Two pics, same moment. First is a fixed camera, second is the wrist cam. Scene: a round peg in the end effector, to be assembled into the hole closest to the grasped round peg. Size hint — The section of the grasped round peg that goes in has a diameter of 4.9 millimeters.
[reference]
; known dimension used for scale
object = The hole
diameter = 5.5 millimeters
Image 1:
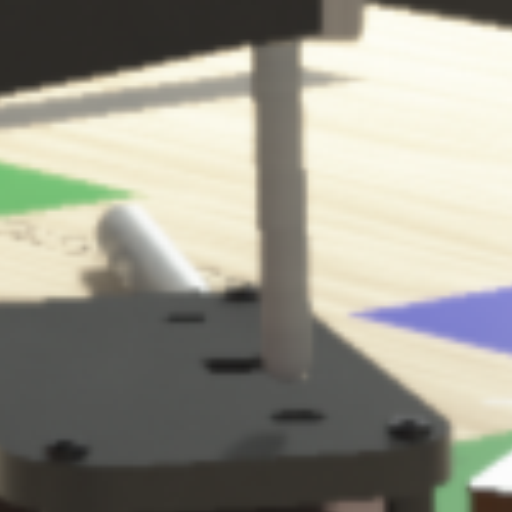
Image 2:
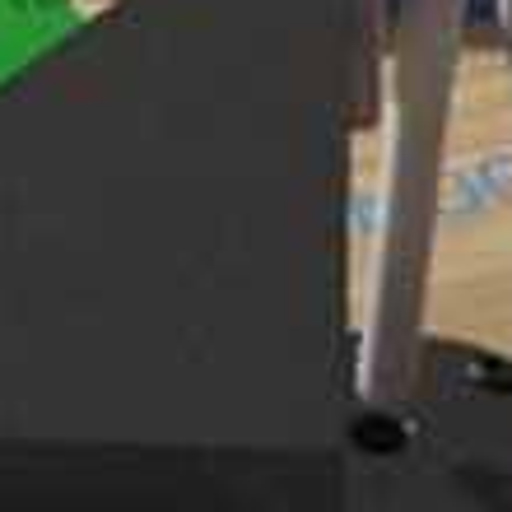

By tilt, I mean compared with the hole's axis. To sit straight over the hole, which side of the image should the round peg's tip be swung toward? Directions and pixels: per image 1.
Left

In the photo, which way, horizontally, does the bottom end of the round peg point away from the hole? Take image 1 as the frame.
Right

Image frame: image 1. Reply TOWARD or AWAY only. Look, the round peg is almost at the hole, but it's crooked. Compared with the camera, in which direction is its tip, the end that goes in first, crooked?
AWAY

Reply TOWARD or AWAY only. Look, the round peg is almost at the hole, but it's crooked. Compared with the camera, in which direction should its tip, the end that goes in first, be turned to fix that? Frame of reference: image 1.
TOWARD
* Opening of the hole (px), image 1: (297, 416)
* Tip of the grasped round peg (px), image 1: (288, 381)
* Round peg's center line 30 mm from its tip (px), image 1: (276, 77)
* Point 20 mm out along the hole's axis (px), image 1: (296, 211)
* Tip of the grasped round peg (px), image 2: (383, 404)
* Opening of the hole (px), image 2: (380, 433)
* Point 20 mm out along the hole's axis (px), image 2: (390, 224)
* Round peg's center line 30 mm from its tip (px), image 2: (421, 94)
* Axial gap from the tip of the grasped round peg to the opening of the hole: 0.35 cm
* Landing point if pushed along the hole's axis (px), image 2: (382, 440)
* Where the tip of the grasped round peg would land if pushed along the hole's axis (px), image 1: (289, 417)
